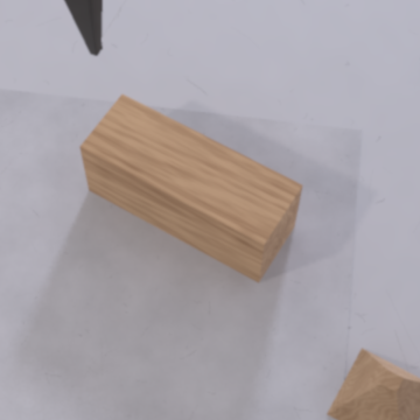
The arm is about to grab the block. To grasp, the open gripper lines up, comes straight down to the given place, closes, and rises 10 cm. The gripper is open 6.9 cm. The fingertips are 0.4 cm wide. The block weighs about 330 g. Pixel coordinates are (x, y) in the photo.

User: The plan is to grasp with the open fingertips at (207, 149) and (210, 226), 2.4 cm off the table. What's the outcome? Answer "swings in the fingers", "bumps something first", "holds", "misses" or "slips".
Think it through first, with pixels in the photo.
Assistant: Way in: a finger hits the block at (213, 202).
Answer: bumps something first
